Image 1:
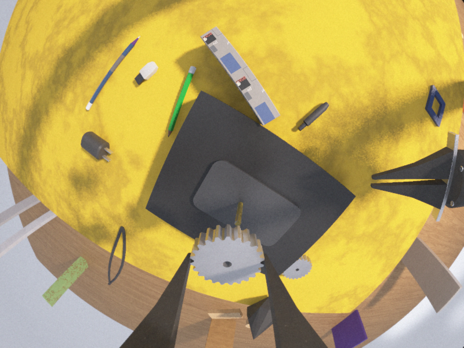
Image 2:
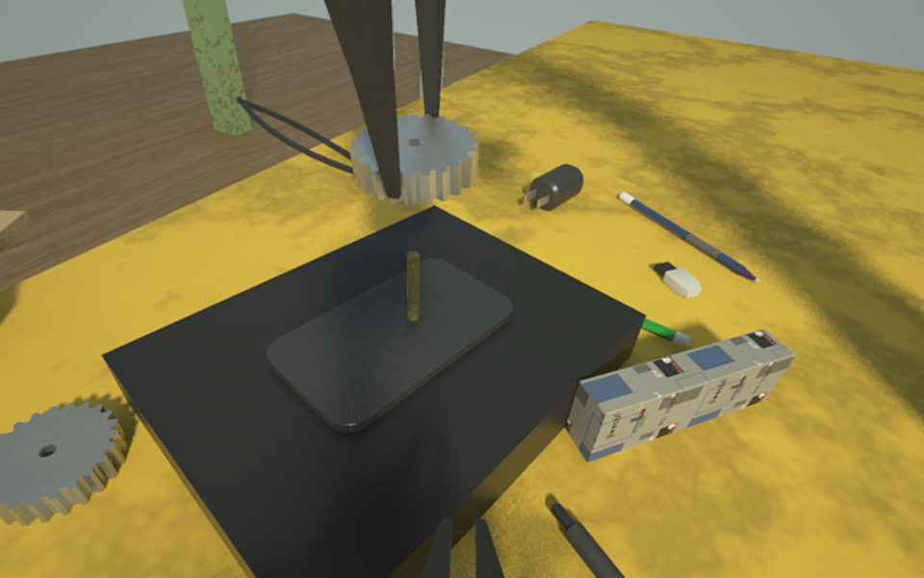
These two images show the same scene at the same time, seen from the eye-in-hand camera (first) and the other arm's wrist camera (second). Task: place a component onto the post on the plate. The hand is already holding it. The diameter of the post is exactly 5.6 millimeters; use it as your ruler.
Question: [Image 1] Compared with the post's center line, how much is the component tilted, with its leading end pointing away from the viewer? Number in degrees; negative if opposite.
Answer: -1
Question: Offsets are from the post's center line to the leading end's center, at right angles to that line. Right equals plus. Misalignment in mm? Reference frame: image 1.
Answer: -4 mm
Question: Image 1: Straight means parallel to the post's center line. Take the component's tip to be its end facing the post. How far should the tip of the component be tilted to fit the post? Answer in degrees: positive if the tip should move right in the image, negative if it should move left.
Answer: +7°
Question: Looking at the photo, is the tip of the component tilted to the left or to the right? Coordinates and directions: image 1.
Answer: To the left.
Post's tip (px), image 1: (237, 223)
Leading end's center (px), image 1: (227, 251)
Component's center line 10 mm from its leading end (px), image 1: (227, 261)
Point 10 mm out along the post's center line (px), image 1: (236, 229)
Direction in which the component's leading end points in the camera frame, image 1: [0.02, -0.35, 0.94]
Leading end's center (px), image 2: (416, 170)
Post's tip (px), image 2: (413, 254)
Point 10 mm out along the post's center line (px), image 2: (413, 235)
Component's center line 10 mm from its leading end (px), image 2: (414, 148)
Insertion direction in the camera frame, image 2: [-0.06, 0.79, 0.62]
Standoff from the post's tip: 38 mm
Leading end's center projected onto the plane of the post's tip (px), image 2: (416, 249)
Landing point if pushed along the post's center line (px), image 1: (233, 222)
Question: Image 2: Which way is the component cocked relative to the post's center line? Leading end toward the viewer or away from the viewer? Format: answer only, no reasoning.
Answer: Away
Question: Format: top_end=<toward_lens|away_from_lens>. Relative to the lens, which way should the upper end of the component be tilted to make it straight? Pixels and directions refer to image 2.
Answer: top_end=away_from_lens
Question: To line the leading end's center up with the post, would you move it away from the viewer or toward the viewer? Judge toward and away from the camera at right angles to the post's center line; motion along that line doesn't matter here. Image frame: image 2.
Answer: Toward
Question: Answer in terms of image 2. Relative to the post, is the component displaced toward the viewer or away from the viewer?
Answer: Away from the viewer
